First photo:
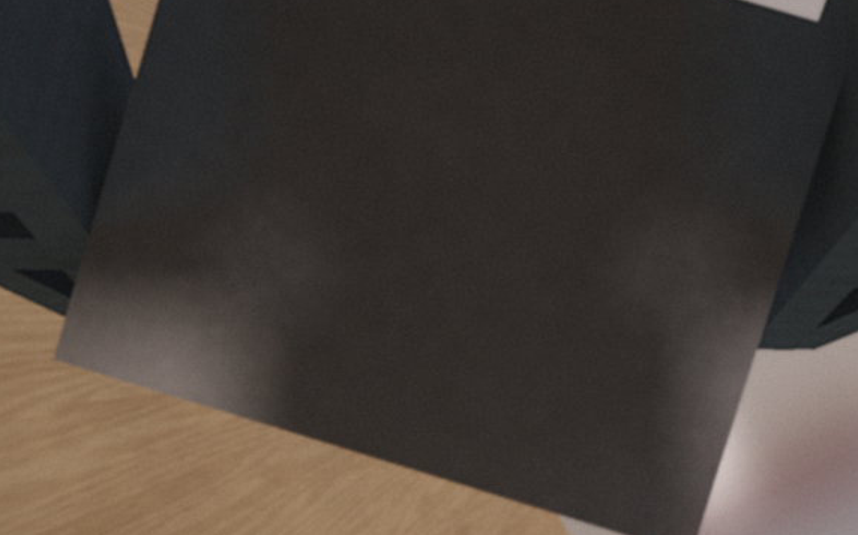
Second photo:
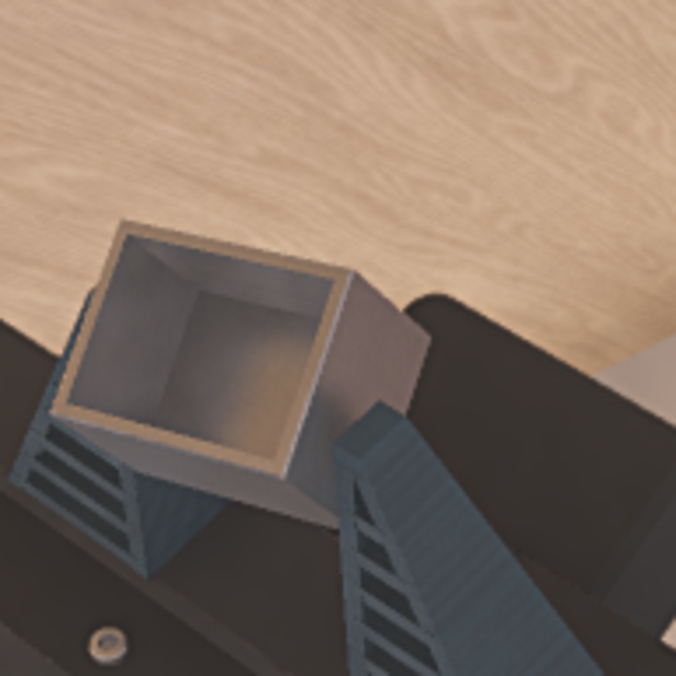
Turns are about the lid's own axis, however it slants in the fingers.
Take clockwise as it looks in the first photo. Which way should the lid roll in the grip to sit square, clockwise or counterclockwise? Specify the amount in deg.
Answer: 16 degrees counterclockwise

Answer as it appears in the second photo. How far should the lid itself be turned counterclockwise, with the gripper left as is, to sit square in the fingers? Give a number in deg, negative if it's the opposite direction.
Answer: -16

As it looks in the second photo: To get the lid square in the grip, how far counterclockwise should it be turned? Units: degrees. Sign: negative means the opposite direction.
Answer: -16
